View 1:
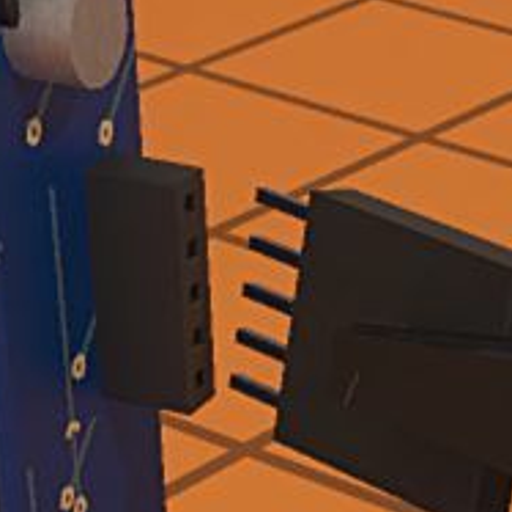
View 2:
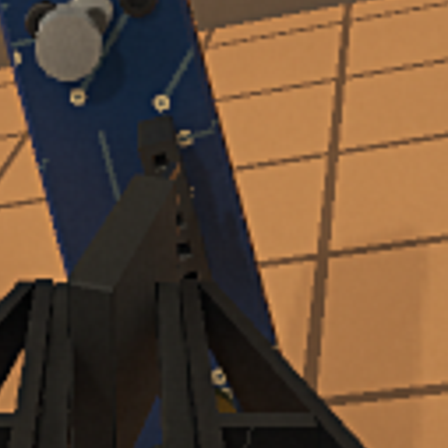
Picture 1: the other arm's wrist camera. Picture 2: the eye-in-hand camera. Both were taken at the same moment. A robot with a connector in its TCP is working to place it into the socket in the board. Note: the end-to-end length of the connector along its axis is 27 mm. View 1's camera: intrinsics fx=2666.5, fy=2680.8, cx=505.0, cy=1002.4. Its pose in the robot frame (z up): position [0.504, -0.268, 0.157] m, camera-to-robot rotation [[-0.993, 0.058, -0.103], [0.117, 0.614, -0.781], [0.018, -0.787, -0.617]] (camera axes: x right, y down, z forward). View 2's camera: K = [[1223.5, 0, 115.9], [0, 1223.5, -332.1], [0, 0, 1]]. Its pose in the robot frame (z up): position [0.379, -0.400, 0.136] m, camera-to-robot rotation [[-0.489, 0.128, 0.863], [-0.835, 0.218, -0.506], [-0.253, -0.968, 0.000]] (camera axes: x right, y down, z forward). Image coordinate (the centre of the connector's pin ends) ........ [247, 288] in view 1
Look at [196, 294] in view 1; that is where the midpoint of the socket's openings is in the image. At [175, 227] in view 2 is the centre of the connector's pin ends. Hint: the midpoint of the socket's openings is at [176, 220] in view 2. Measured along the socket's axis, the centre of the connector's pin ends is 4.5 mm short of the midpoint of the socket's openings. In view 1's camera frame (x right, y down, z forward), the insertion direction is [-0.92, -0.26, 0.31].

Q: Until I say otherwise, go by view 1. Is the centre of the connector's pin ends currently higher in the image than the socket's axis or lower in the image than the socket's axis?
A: higher
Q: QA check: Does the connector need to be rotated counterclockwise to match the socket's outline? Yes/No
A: Yes
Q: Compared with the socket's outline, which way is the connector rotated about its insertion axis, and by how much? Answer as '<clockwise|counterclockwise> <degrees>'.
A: clockwise 15
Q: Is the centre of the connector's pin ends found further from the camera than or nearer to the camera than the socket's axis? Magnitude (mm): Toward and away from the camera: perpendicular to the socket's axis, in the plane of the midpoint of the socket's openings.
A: 0.6 mm nearer
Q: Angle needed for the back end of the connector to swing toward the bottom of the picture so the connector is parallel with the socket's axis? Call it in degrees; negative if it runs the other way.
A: -8
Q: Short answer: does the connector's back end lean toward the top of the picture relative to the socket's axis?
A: no
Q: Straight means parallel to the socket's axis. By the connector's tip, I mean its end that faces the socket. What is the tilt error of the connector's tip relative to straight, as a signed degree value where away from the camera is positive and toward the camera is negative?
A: +18°
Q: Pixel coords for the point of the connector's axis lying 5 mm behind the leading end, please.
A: [293, 308]
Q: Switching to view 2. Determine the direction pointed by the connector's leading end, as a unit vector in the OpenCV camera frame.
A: [0.32, -0.08, 0.94]
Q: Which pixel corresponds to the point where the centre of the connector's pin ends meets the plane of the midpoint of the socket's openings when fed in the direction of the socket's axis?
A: [173, 209]
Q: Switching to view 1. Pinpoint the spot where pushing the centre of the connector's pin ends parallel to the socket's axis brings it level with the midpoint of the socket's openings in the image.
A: [195, 278]
